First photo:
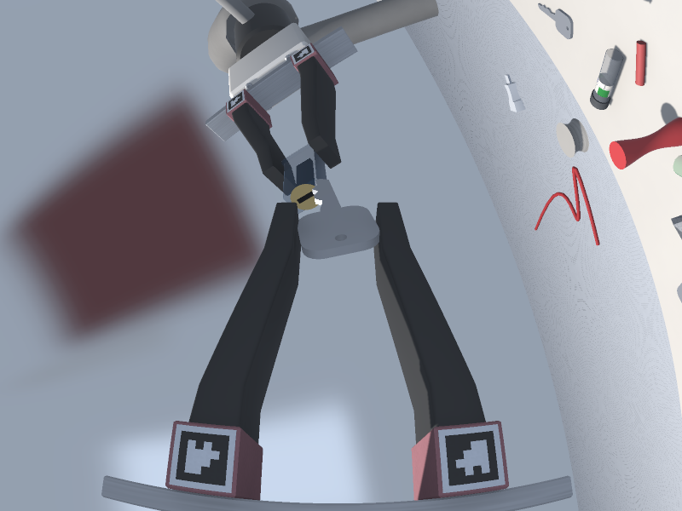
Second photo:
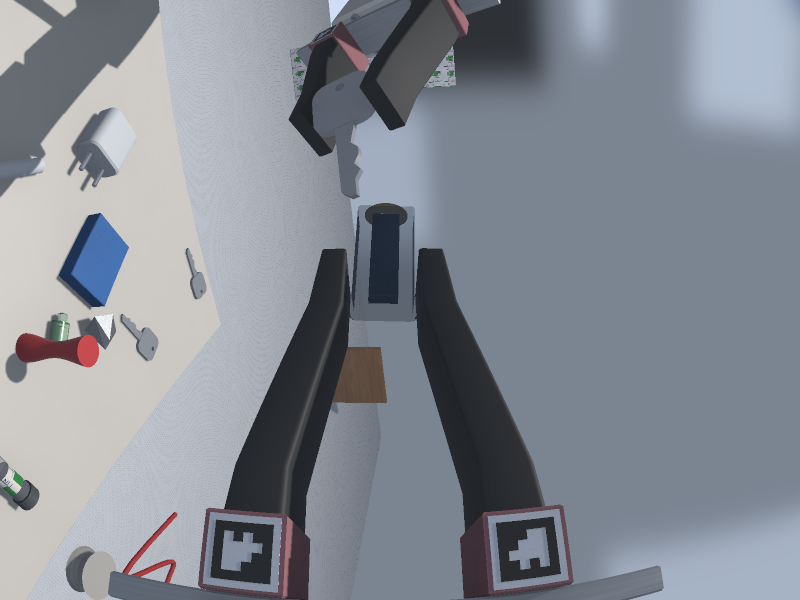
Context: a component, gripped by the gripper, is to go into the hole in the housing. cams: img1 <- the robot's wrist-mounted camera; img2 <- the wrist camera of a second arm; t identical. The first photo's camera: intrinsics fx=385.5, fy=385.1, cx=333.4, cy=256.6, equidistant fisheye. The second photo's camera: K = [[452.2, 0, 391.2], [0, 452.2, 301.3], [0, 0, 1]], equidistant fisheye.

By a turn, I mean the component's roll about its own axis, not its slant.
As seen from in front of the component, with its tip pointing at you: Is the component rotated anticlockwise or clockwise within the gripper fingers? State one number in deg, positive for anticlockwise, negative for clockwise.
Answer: -7
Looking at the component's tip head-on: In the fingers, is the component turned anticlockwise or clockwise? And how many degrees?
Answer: 7° clockwise
